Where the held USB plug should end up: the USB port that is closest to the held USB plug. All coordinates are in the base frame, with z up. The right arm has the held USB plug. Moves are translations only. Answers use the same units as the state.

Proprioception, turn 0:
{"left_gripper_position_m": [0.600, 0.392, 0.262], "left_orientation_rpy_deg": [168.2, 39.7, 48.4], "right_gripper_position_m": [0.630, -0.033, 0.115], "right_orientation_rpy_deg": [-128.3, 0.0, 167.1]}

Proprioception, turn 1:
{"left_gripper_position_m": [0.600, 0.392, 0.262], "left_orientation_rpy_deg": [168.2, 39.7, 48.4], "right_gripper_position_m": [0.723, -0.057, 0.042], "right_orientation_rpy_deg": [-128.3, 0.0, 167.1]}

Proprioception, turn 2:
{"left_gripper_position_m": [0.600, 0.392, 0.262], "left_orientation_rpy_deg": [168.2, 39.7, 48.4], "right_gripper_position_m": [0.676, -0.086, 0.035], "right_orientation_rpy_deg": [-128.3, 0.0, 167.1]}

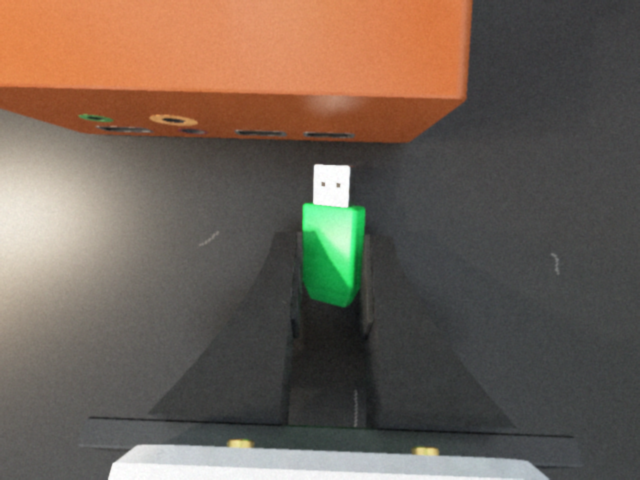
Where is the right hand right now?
[0.676, -0.086, 0.035]
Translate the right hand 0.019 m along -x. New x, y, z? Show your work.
Now at [0.676, -0.086, 0.035]
Move by [-0.019, 0.000, 0.000]
x: 0.676 - 0.019 = 0.657
y: -0.086 + 0.000 = -0.086
z: 0.035 + 0.000 = 0.035
Answer: [0.657, -0.086, 0.035]
